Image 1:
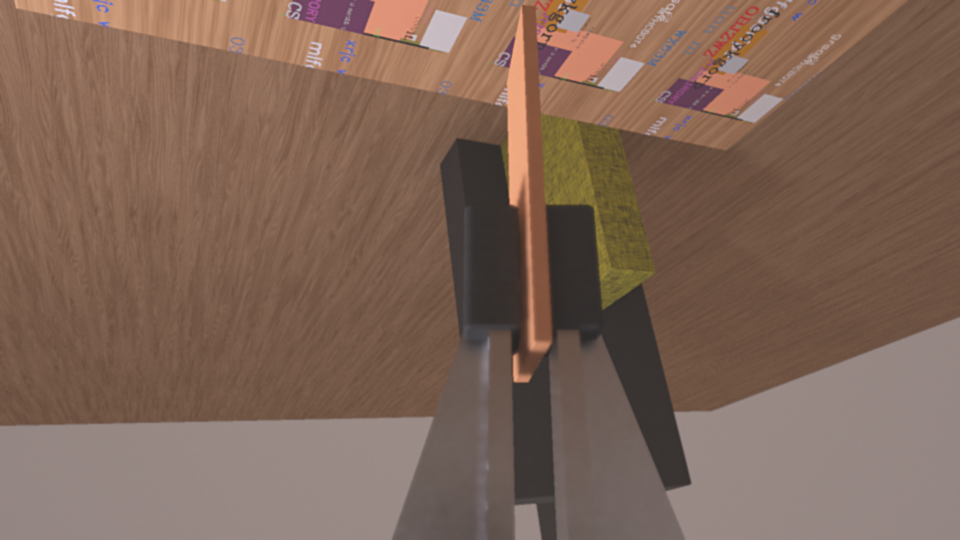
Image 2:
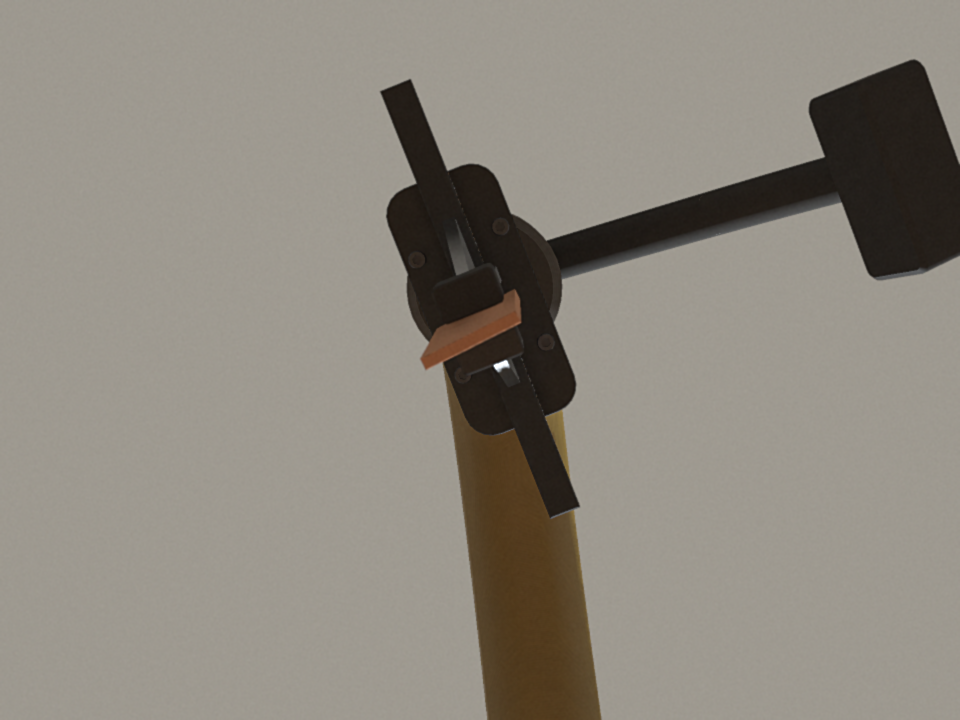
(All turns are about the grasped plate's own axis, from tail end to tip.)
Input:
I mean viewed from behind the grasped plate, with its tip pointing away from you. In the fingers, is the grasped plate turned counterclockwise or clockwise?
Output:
clockwise

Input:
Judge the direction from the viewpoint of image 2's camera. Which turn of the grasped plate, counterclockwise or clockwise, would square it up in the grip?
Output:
clockwise

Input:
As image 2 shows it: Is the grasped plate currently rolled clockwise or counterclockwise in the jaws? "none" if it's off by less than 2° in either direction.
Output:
counterclockwise

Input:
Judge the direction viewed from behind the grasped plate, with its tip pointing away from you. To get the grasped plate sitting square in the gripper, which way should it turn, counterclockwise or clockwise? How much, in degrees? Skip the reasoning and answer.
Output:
counterclockwise, 5°
